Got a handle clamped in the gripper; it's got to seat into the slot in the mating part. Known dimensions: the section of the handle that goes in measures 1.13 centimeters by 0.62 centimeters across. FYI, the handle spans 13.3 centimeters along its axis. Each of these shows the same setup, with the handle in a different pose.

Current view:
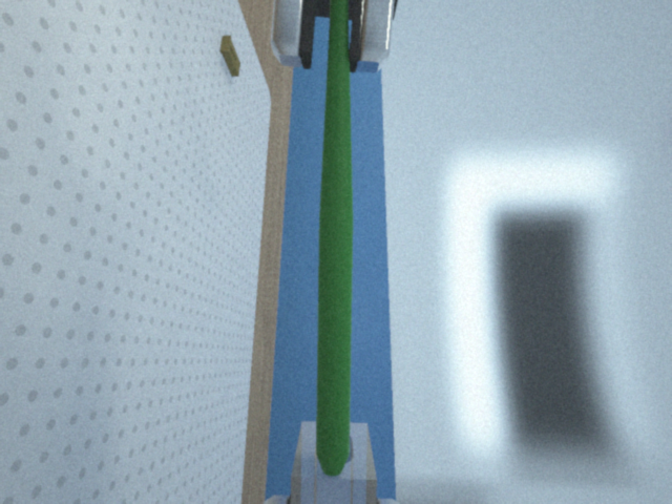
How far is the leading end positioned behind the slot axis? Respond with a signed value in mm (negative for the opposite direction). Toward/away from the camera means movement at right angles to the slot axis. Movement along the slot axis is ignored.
-7.8

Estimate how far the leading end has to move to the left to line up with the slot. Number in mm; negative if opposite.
-0.3

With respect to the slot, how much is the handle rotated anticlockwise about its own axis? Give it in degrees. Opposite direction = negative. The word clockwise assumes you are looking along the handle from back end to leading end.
+1

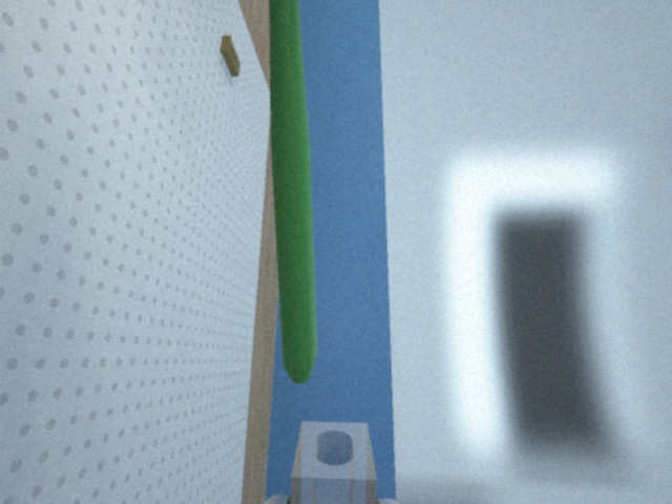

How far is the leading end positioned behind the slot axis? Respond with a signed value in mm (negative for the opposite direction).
-0.2

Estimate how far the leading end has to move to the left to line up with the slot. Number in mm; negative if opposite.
-7.1

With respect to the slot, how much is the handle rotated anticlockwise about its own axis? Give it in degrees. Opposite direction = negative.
-6

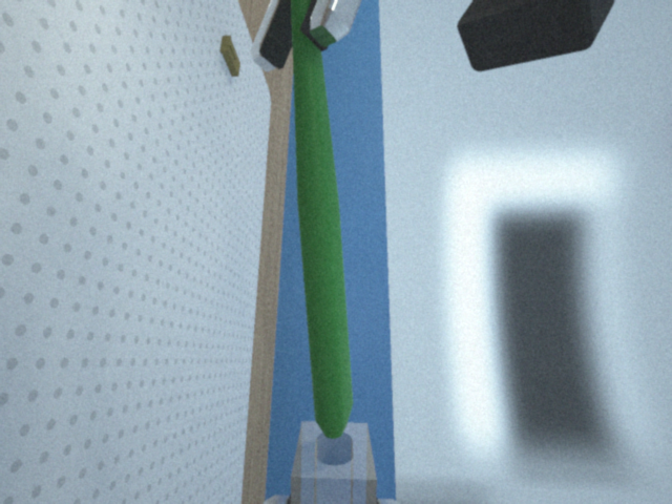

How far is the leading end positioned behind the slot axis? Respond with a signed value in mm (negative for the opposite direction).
-2.4

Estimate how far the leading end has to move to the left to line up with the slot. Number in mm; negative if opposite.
+0.3

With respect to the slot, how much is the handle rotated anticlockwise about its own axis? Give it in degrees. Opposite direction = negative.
-19

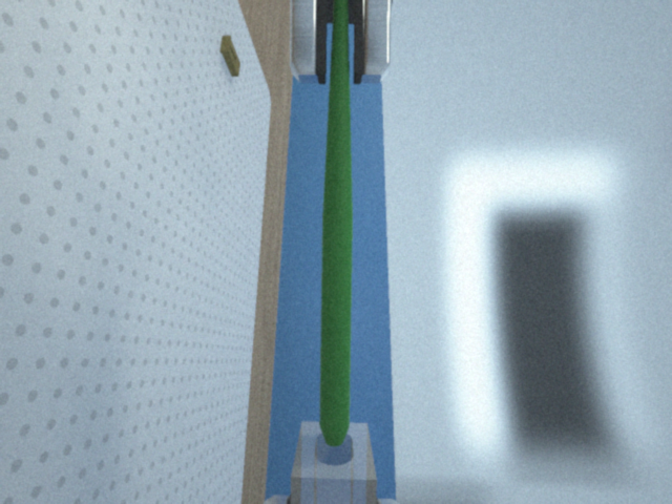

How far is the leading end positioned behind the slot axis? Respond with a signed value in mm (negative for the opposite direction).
0.0

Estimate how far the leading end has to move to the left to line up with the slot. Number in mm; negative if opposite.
0.0

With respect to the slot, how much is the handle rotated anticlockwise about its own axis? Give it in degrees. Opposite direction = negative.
0

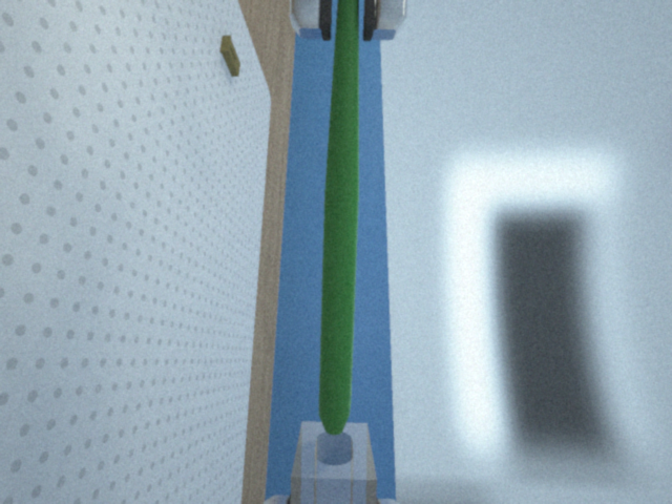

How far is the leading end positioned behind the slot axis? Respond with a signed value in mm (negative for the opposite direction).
-2.6

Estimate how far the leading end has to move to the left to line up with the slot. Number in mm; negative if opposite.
+0.1

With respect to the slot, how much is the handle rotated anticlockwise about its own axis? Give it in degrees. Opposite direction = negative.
-5

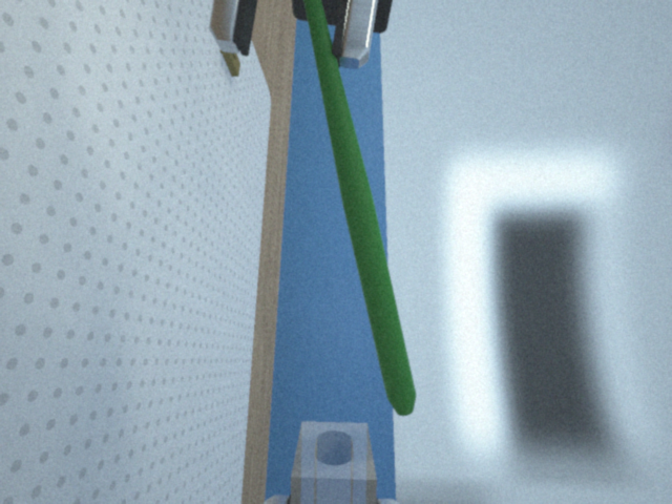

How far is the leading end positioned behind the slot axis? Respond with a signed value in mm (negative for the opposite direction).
+5.0

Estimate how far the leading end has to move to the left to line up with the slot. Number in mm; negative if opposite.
+14.7

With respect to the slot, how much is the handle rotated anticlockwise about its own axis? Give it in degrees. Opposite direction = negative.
-1

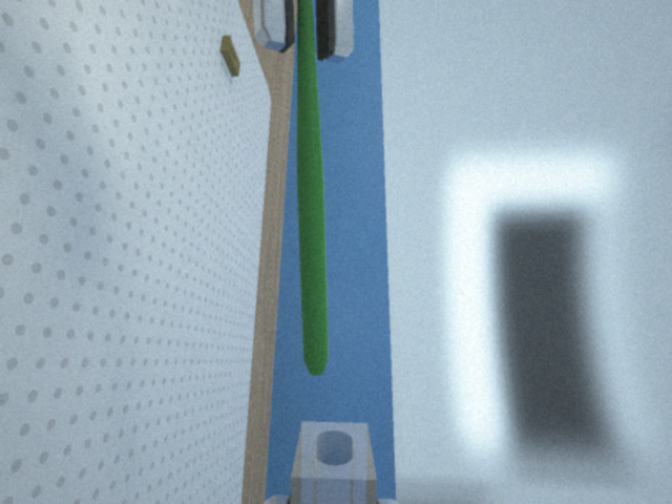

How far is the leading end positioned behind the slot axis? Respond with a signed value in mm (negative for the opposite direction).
+14.3

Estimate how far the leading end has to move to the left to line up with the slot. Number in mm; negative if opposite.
-4.2

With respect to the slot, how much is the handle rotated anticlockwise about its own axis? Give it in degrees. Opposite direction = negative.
0
